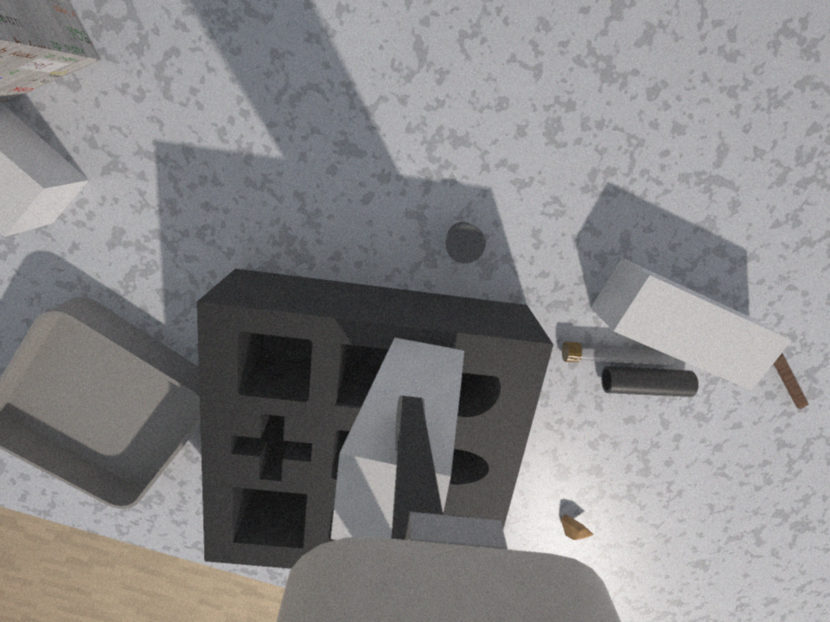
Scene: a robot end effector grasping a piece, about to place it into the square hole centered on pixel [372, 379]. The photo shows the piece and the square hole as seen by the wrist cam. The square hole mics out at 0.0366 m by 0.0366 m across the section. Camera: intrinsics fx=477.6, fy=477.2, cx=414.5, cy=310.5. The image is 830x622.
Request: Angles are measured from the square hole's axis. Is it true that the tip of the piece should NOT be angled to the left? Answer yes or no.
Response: no
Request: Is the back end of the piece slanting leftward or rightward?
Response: It slants leftward.
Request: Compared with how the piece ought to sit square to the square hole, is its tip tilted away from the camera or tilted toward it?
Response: Away from the camera
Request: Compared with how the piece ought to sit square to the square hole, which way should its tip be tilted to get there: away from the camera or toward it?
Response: Toward it
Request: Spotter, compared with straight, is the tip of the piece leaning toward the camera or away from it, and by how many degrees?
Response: Away from the camera, 2°
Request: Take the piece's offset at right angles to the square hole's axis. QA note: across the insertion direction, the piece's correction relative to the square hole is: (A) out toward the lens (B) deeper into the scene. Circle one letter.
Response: B
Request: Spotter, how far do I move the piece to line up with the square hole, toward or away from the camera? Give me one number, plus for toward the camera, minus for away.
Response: -4.9 mm
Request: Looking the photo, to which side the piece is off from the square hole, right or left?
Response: Right
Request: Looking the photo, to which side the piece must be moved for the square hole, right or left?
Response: Left
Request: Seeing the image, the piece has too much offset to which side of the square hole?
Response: The right
